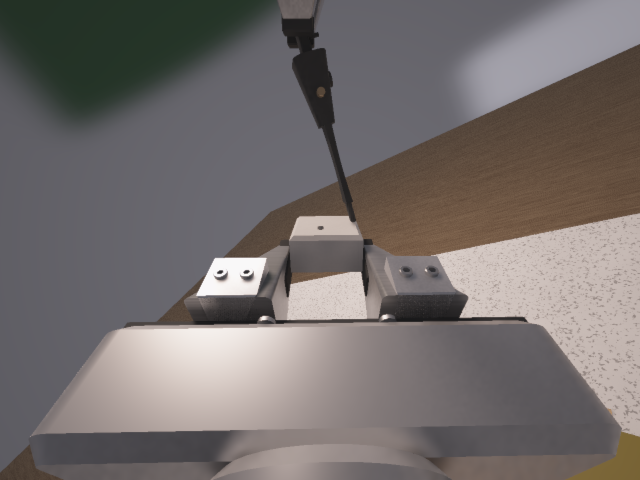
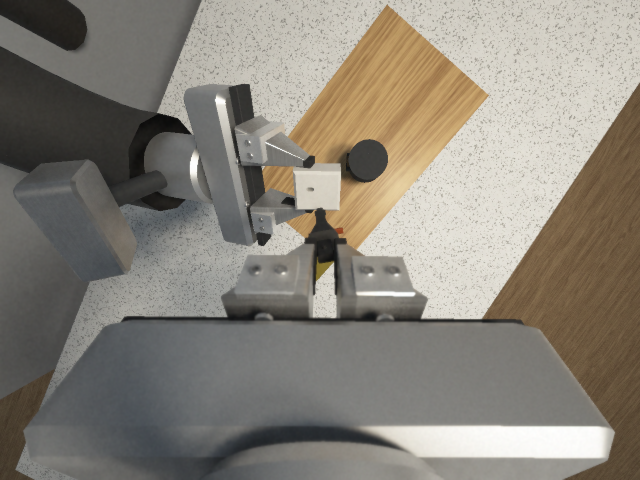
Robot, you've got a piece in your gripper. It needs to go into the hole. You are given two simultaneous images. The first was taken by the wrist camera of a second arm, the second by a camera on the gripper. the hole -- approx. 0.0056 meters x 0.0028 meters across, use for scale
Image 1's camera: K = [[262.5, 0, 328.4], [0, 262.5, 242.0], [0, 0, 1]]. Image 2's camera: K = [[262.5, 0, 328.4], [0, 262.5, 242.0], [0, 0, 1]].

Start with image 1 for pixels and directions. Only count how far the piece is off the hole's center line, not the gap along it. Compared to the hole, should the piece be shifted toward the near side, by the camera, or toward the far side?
Toward the near side, 7.3 mm.
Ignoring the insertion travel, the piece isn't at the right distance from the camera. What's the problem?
It's too far from the camera.
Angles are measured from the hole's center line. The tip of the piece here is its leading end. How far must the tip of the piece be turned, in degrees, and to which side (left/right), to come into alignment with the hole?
16 degrees, left
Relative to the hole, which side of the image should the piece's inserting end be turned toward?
Left
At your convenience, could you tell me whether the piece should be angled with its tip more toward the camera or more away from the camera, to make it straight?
Away
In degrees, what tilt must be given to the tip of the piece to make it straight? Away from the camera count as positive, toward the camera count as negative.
+3°
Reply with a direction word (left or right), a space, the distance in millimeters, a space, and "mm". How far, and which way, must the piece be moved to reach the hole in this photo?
left 14.7 mm
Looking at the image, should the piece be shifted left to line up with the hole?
Yes
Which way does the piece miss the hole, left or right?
right
